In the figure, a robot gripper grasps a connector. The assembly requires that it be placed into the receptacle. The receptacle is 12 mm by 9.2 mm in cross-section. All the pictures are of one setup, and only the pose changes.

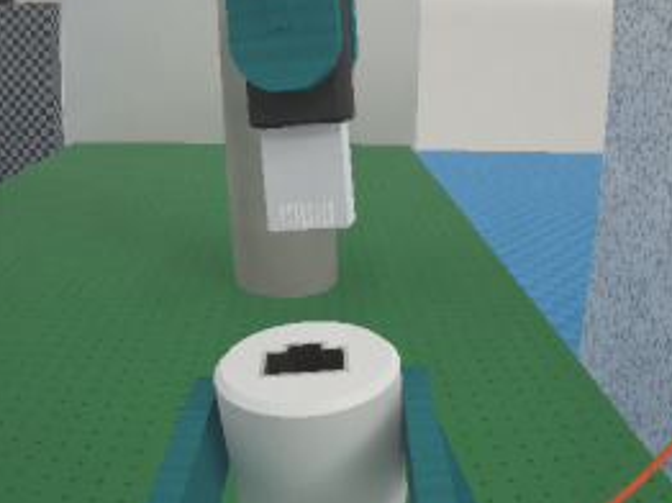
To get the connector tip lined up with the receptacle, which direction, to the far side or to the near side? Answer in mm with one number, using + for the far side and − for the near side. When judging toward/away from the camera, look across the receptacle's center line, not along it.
-2

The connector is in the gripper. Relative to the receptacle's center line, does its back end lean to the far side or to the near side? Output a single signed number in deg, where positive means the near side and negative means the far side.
-8.2
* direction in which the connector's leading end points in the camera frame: [0.07, 0.99, 0.09]

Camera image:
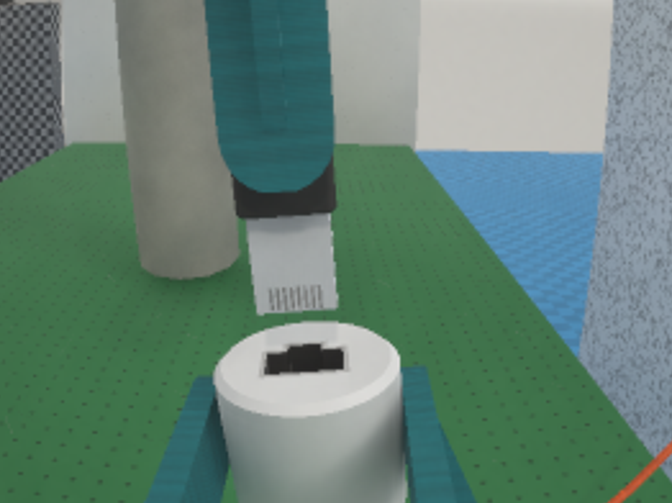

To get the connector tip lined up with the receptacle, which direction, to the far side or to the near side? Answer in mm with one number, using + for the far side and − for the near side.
0

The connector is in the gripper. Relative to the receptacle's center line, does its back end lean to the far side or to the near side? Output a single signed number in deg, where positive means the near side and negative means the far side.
0.0
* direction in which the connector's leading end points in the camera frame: [0.06, 0.97, 0.23]
